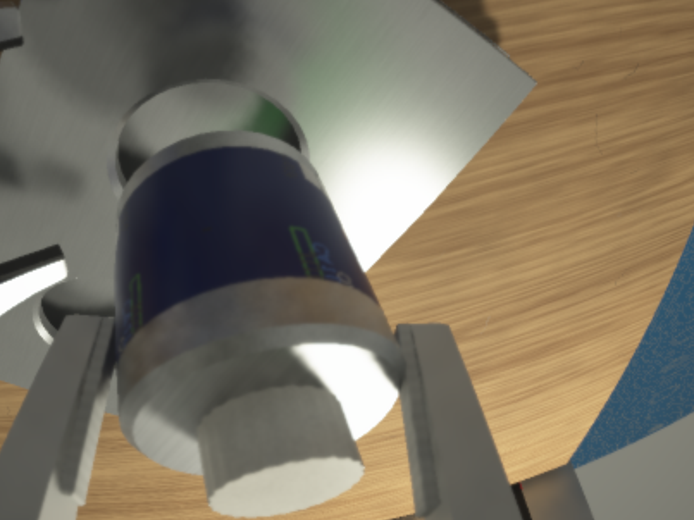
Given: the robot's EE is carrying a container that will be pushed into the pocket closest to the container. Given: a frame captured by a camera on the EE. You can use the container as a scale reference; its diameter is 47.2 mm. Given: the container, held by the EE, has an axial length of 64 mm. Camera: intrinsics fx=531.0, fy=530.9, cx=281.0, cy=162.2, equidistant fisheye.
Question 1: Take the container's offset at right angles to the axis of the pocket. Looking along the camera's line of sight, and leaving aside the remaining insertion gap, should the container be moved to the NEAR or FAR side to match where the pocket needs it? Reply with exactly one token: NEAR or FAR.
FAR
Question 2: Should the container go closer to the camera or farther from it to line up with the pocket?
Farther
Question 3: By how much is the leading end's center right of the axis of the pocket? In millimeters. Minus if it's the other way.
3.1
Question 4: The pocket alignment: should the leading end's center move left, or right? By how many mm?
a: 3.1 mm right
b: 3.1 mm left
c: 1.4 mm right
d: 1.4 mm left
b
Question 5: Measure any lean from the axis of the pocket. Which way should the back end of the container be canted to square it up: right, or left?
It should be canted left.
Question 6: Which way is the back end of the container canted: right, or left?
It's canted right.
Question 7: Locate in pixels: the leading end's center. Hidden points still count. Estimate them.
(221, 215)
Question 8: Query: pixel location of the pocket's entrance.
(208, 171)
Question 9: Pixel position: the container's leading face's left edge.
(126, 224)
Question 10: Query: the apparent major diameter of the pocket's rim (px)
189 px
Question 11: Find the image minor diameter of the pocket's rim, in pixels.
152 px
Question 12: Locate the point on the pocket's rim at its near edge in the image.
(207, 86)
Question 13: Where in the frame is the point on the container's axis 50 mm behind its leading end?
(267, 413)
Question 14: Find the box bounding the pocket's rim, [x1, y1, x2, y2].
[114, 86, 302, 239]
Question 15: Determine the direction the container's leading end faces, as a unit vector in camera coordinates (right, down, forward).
[-0.22, -0.56, 0.79]
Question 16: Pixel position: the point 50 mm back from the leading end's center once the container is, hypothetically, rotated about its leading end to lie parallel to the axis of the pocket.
(231, 418)
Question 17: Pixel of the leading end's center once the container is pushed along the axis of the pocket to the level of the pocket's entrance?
(219, 153)
